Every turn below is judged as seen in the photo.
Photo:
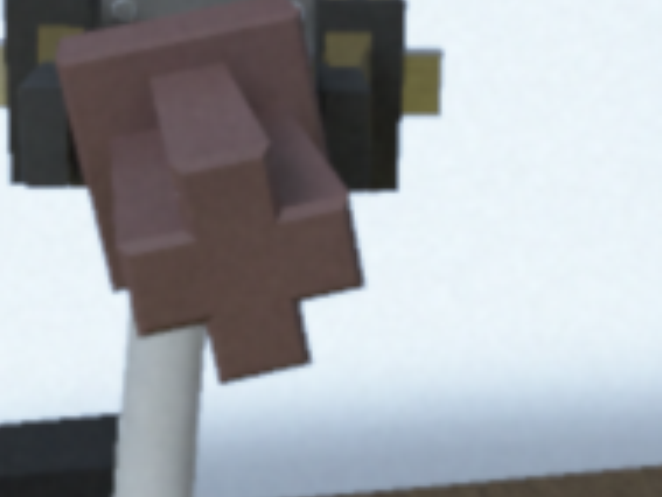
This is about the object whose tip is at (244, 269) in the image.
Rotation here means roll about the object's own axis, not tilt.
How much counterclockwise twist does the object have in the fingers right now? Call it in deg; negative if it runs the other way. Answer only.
+12

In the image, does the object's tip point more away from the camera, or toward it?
toward
